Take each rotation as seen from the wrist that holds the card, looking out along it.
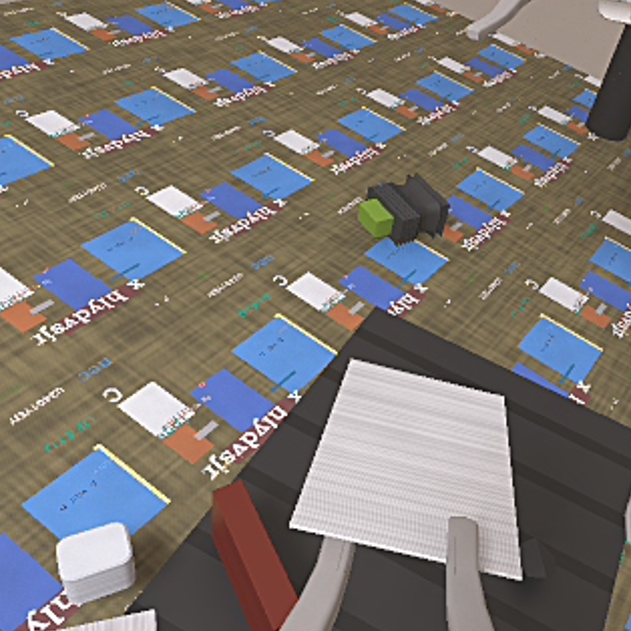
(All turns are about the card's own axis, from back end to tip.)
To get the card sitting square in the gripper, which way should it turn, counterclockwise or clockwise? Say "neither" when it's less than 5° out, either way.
counterclockwise
